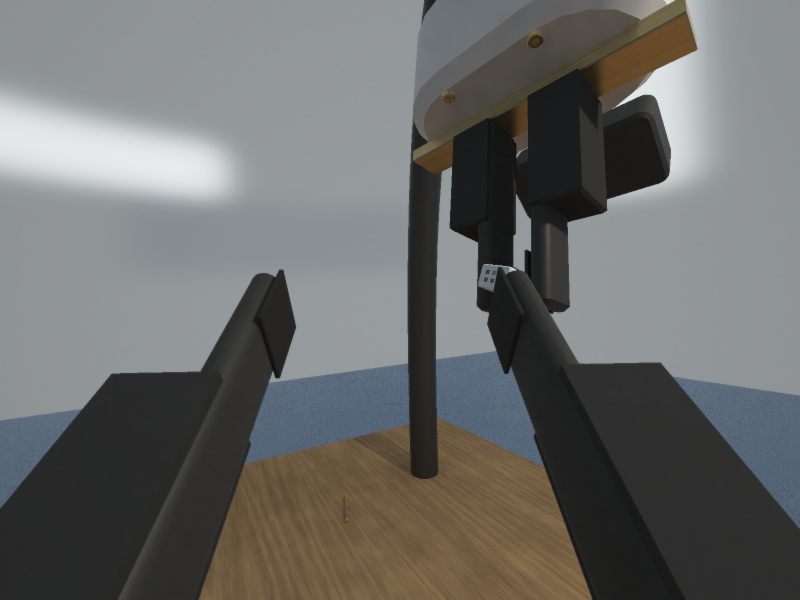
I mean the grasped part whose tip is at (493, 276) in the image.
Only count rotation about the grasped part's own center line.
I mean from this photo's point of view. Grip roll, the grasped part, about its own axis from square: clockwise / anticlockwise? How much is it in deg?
15° clockwise

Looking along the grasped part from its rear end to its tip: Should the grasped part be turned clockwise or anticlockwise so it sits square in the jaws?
clockwise

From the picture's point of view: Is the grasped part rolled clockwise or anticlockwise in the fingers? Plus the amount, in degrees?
15° clockwise
